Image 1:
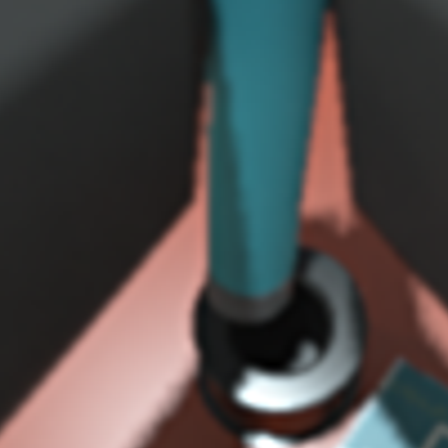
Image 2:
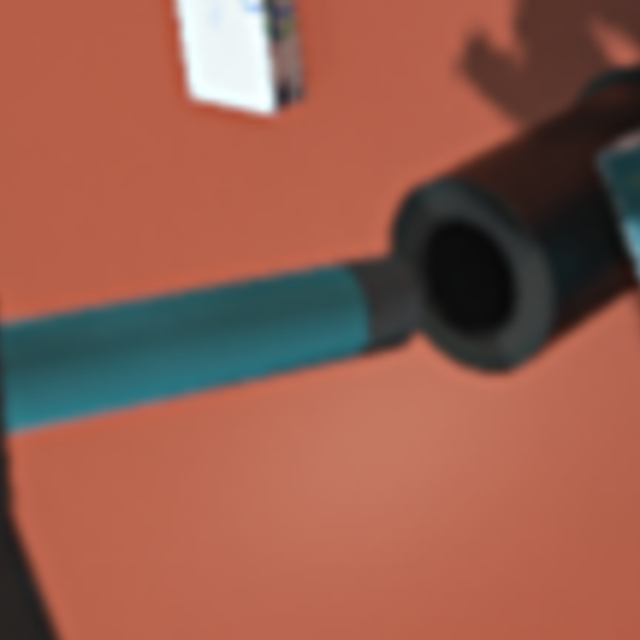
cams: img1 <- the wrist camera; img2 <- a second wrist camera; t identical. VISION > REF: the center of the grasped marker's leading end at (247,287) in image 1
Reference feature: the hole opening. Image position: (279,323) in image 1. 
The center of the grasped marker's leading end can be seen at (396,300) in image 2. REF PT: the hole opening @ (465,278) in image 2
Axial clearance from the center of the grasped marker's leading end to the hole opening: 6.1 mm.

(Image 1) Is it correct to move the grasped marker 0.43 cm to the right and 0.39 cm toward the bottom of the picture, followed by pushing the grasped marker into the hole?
Not yet. Tilt the grasped marker's back end 3 degrees to the left and 14 degrees toward the bottom of the picture, pivoting on its leading end. Then make that move, and push it straight in.
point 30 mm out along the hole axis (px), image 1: (280,274)
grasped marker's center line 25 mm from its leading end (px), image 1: (255,190)
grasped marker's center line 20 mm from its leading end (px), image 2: (254,329)
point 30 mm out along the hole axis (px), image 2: (287,381)
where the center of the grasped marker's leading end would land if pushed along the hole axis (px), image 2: (429,282)
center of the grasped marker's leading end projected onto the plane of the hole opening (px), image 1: (248,296)

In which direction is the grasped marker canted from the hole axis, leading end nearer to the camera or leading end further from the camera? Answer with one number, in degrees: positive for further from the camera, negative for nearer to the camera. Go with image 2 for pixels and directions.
-3
